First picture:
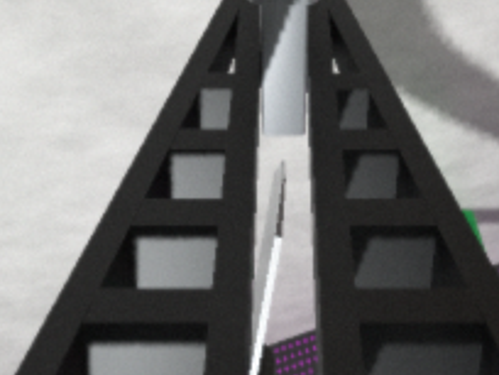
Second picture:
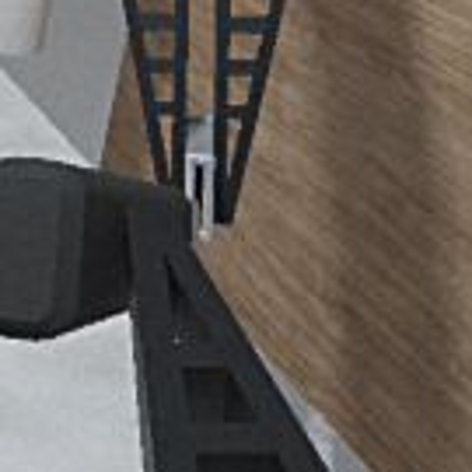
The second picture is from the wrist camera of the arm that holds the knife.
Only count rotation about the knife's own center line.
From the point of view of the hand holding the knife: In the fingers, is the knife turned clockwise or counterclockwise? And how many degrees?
4° clockwise
